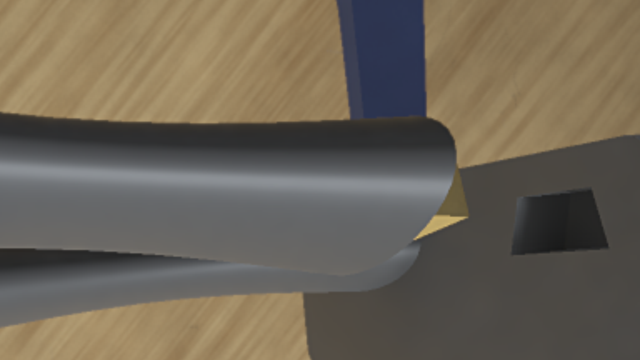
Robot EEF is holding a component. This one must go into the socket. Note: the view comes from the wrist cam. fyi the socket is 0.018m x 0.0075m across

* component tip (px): (431, 204)
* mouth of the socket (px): (554, 222)
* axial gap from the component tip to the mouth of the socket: 17.2 mm
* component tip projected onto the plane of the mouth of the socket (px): (550, 194)
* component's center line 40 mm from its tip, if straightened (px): (113, 233)
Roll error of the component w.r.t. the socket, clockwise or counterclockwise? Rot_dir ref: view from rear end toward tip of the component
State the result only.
counterclockwise
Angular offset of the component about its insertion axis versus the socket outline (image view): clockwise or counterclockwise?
counterclockwise
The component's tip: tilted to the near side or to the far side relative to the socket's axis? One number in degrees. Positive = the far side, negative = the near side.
-5
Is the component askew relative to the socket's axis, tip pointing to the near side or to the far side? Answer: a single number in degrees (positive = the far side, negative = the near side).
-5
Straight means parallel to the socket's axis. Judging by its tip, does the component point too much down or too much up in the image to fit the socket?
down
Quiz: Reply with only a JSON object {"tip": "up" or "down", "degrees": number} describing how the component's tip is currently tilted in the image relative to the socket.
{"tip": "down", "degrees": 7}
